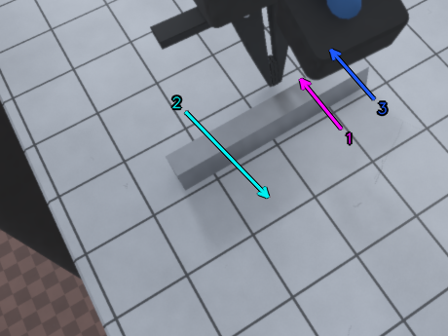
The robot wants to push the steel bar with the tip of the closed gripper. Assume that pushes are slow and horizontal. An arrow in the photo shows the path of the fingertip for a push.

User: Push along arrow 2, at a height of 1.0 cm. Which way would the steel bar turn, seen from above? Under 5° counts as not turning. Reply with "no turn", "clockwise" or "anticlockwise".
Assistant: anticlockwise
